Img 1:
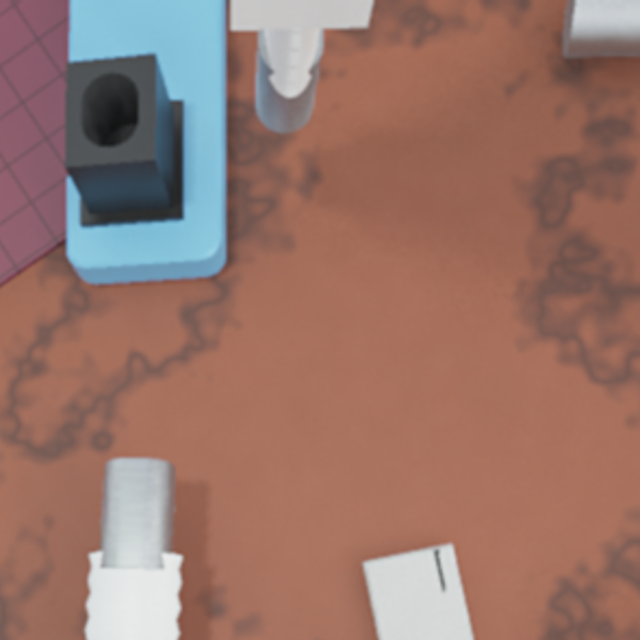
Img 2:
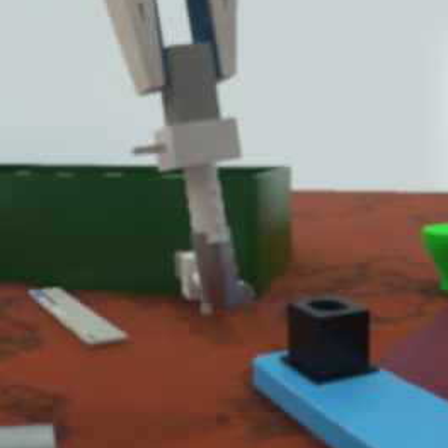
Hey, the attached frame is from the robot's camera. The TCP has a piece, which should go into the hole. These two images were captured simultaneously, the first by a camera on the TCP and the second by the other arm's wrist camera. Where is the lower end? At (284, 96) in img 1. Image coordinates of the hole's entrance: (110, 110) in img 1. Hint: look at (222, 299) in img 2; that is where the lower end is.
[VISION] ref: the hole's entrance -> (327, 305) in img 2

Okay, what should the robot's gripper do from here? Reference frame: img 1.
Swing the piece's back end 6° to the left and 7° away from the viewer, pivoting on its lower end. Move the piece 30.4 mm to the left and 11.3 mm away from the viewer. Then push it straight in.
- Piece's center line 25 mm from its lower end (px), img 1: (293, 13)
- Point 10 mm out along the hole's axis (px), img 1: (97, 77)
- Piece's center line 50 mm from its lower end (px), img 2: (193, 124)
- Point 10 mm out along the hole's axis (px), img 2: (327, 273)
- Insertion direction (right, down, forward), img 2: [0.00, 1.00, 0.00]
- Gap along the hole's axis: 5.0 mm
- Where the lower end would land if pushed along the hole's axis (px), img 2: (222, 315)
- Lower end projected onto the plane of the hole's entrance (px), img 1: (286, 112)
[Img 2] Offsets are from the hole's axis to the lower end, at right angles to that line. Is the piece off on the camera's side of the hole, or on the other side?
the camera's side
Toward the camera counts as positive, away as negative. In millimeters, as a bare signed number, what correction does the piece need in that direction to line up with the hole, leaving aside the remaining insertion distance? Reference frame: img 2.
-10.3
